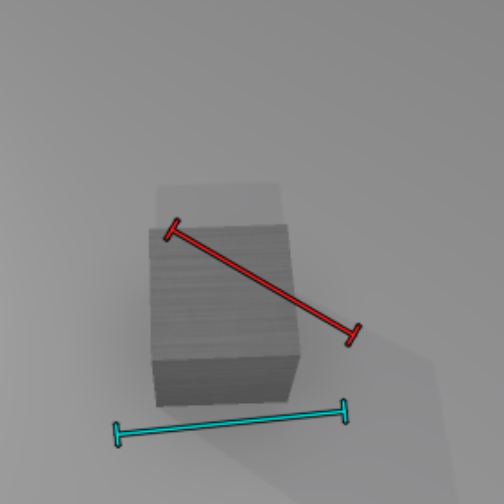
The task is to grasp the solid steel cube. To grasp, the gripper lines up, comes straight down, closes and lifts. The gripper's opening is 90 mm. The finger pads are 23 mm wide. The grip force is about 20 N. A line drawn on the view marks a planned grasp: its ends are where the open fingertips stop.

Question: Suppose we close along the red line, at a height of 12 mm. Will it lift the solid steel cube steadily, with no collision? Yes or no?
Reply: No
